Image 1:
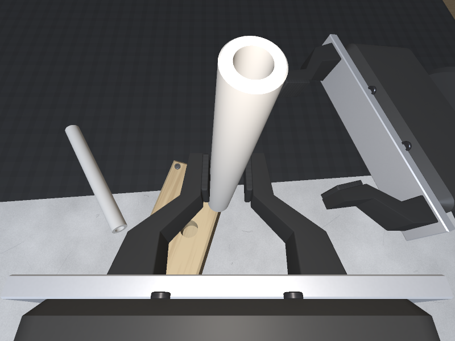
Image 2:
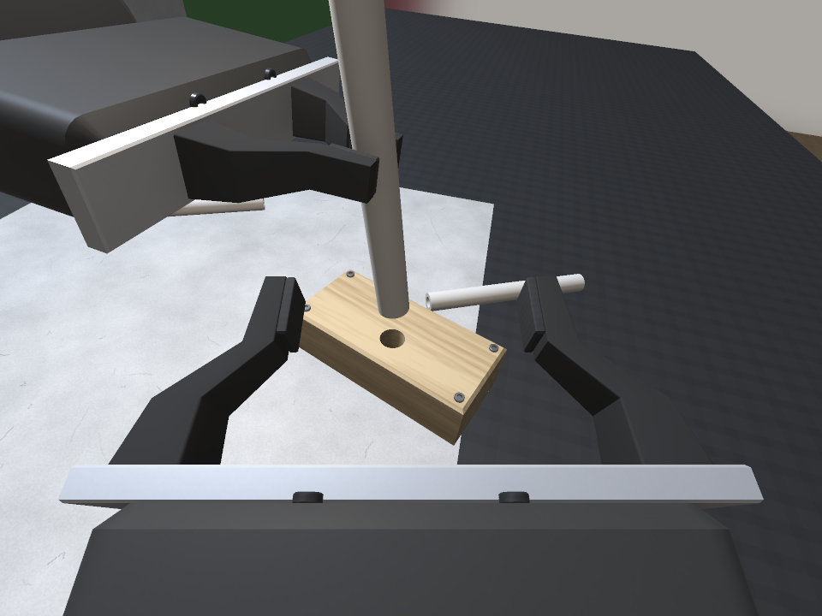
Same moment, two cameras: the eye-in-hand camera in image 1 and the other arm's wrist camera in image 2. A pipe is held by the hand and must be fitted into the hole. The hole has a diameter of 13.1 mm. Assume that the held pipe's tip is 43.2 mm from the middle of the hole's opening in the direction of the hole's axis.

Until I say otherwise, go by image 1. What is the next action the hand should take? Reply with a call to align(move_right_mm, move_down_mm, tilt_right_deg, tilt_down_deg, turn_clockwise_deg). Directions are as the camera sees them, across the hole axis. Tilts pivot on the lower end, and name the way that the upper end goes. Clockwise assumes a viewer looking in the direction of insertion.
align(-21.3, 6.1, -3, -7, 0)
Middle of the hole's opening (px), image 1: (189, 228)
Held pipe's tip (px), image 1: (218, 201)
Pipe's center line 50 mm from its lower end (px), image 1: (225, 175)
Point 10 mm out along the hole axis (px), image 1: (187, 225)
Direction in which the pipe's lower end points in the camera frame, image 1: [-0.08, 0.31, 0.95]
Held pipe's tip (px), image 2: (393, 307)
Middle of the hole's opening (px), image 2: (392, 338)
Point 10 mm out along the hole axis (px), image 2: (393, 325)
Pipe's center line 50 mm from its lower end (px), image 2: (379, 193)
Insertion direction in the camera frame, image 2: [-0.08, 0.72, 0.69]
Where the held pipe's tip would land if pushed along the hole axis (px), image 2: (389, 373)
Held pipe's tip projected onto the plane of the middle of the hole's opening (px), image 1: (218, 220)
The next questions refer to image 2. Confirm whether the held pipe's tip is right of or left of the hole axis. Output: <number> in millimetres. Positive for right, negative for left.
-0.3
